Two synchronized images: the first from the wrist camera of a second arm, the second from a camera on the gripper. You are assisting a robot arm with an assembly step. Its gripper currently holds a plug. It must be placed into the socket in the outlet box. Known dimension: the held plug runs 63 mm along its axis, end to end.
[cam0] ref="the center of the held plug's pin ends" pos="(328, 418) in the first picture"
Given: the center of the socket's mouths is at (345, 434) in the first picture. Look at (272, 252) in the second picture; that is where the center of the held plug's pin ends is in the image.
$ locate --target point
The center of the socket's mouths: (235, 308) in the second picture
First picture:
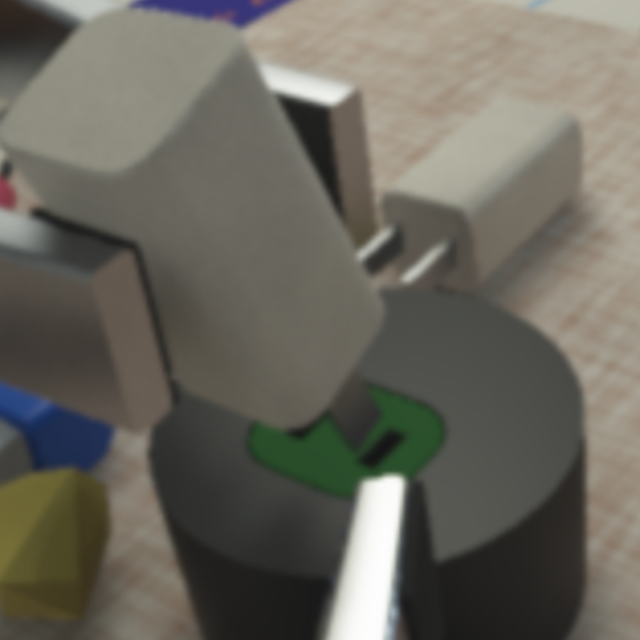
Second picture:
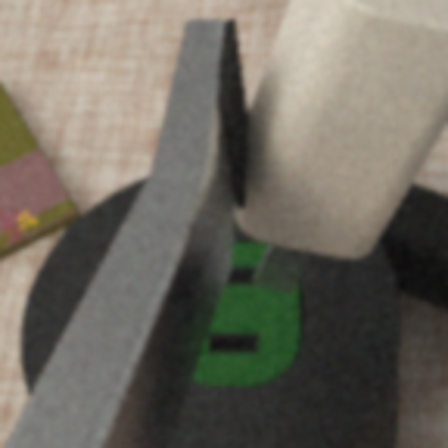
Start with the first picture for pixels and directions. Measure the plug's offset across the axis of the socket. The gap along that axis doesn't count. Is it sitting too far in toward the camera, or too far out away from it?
Too far in toward the camera

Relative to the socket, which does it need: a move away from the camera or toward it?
away

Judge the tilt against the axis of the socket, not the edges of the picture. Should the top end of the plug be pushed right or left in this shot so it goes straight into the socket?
Right.

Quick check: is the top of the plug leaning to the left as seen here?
Yes.

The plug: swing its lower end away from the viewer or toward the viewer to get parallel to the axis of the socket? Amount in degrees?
toward, 14°
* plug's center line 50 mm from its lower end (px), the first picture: (167, 167)
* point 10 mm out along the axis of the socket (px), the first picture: (335, 378)
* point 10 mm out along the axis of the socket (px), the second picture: (228, 274)
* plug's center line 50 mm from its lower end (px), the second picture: (379, 33)
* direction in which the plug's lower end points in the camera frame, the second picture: [-0.22, 0.68, 0.70]
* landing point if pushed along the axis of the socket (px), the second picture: (277, 286)
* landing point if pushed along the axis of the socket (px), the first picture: (338, 472)

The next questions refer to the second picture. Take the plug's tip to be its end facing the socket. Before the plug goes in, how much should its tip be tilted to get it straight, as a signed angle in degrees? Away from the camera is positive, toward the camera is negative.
-3°

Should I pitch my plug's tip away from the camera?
No.
